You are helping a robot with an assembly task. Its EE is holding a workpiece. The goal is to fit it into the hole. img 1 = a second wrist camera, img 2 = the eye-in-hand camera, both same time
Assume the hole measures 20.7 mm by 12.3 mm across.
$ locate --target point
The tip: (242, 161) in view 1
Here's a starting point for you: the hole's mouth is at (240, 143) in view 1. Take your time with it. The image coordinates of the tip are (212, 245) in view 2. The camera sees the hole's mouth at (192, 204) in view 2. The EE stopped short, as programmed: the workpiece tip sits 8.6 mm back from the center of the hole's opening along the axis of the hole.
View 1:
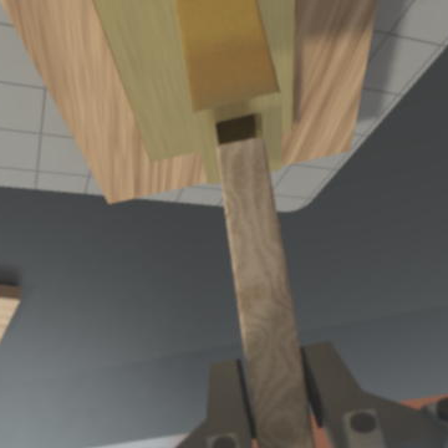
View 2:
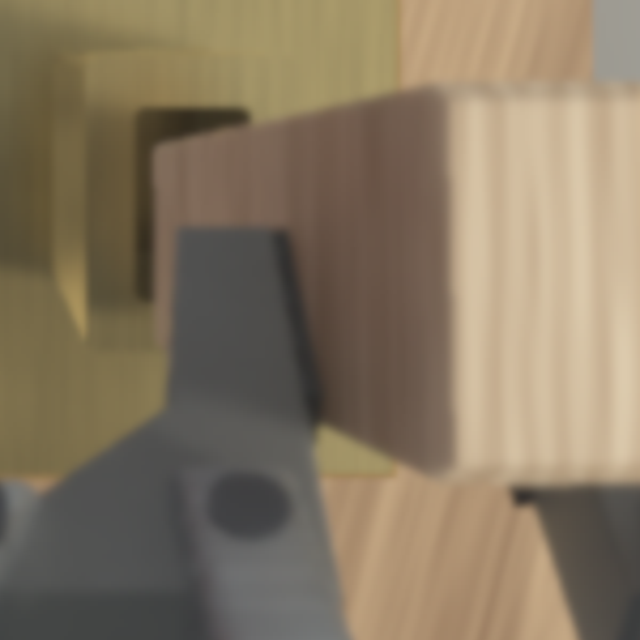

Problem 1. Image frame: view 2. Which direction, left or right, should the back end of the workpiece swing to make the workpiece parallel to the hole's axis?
left

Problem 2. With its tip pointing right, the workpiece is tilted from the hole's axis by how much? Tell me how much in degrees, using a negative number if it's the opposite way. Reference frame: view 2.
-2.1

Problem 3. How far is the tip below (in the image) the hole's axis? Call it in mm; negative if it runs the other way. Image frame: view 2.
3.3

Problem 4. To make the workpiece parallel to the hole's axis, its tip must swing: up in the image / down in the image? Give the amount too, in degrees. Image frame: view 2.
up, 5.8°

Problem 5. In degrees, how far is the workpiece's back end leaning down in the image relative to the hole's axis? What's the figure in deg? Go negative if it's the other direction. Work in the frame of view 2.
-5.8
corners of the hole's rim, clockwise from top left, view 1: (214, 122), (261, 111), (263, 162), (222, 171)
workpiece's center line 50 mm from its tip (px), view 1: (269, 341)
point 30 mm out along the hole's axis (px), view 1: (259, 235)
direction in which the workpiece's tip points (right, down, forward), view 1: [-0.09, -0.96, 0.28]
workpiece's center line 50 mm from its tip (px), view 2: (342, 259)
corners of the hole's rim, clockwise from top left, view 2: (134, 106), (251, 106), (250, 301), (134, 302)
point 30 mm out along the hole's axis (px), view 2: (240, 237)
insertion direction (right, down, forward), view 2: [-0.03, -0.06, 1.00]
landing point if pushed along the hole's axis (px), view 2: (200, 235)
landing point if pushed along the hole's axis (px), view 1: (236, 136)
